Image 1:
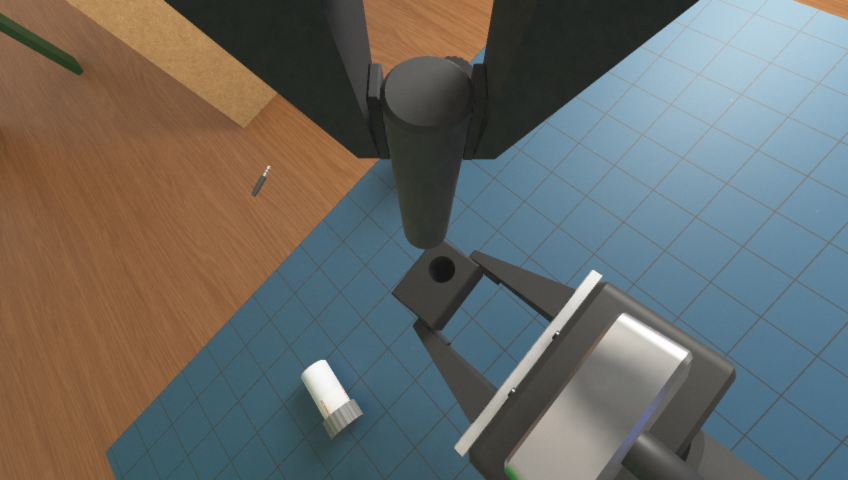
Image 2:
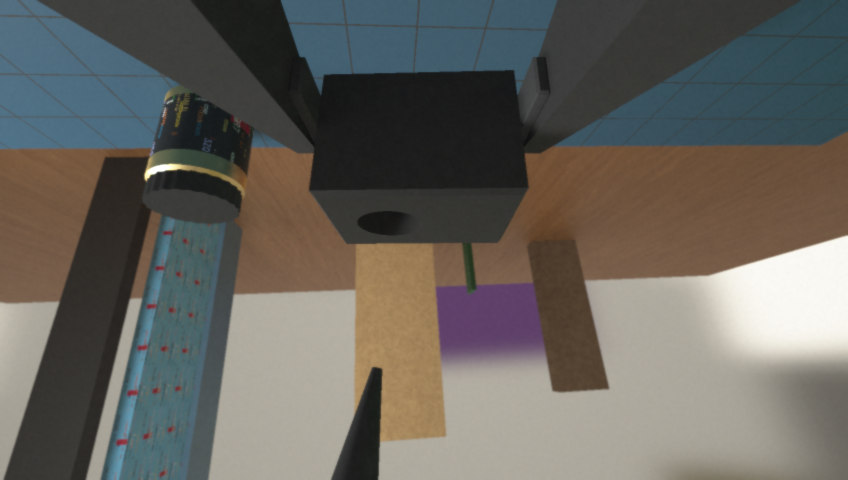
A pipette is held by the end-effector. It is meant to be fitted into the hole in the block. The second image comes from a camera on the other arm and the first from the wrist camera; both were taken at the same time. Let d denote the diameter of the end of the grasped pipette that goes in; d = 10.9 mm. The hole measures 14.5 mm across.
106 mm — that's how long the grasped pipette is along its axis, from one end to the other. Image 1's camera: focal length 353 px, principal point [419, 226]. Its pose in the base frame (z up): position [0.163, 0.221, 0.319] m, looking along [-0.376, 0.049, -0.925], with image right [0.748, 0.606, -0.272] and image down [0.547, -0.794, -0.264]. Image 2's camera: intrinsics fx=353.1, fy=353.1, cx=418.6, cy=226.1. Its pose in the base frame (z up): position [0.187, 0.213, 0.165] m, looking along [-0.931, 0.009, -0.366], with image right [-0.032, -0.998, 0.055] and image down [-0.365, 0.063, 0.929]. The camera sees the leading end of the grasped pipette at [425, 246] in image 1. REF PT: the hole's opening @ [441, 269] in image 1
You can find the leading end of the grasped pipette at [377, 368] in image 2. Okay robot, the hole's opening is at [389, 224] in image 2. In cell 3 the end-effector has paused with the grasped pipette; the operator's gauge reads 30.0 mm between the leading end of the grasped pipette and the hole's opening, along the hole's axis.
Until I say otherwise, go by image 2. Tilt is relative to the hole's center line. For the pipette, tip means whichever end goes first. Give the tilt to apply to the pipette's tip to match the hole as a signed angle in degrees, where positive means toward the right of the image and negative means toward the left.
-9°
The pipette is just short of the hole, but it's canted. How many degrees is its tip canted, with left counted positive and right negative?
-9°
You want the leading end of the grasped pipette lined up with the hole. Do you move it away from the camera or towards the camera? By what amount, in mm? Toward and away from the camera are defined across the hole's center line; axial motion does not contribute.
Towards, 5.0 mm
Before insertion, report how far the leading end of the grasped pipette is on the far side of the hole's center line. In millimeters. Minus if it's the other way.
5.0
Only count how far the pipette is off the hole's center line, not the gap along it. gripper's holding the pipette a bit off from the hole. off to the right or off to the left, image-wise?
to the left
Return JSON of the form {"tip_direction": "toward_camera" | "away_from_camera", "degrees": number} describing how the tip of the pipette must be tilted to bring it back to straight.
{"tip_direction": "toward_camera", "degrees": 9}
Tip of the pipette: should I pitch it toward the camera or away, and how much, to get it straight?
Toward, 9°
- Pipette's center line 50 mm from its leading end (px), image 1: [425, 207]
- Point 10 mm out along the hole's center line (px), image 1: [438, 265]
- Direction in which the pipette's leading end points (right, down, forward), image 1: [0.01, 0.31, 0.95]
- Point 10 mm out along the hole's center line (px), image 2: [388, 267]
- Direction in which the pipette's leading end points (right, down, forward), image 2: [0.14, -0.84, 0.51]
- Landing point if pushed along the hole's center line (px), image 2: [383, 231]
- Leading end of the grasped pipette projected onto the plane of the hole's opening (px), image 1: [437, 261]
